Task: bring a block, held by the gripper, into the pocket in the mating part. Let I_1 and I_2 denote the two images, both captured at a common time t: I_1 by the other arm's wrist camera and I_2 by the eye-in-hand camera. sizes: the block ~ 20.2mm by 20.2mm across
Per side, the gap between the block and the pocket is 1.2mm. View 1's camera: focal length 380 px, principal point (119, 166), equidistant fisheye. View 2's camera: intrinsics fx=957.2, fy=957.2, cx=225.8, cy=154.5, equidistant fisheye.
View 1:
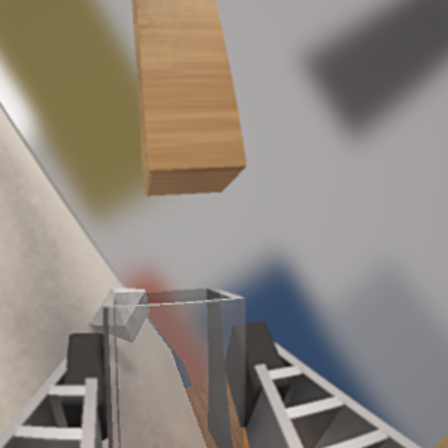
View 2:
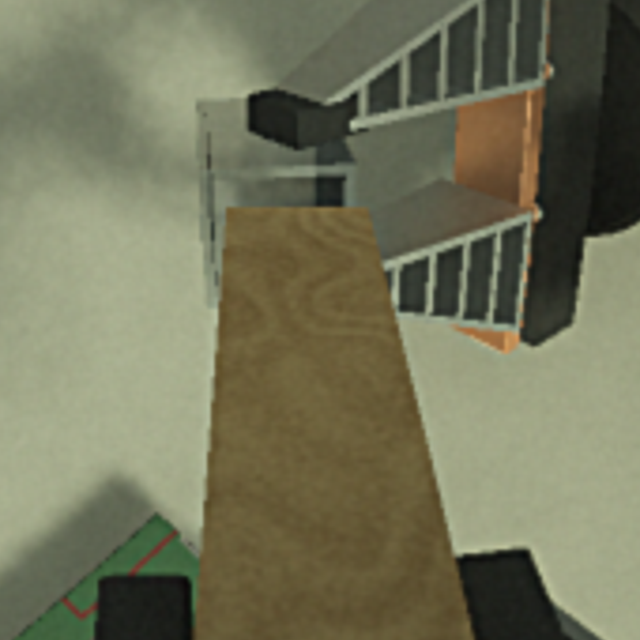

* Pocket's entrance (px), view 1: (167, 296)
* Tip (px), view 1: (191, 184)
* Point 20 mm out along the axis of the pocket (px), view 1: (163, 205)
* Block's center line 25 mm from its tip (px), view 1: (180, 86)
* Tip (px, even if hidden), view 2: (295, 267)
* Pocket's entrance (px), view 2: (279, 238)
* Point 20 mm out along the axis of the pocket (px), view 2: (292, 292)
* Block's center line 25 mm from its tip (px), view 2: (302, 358)
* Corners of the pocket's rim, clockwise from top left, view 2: (212, 180), (345, 174), (342, 292), (216, 298)
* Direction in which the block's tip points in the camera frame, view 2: [0.03, -0.35, 0.94]
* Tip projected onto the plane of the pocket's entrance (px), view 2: (279, 203)
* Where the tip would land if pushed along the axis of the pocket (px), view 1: (196, 294)

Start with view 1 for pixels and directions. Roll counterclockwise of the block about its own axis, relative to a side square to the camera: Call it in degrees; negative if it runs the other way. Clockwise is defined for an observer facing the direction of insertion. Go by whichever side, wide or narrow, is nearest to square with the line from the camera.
11

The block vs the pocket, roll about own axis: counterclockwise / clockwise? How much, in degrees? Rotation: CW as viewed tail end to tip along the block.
1 degree clockwise

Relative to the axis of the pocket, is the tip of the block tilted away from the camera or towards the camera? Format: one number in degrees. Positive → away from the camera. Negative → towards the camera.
-4

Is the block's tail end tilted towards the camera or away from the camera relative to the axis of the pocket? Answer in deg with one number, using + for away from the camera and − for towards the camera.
4
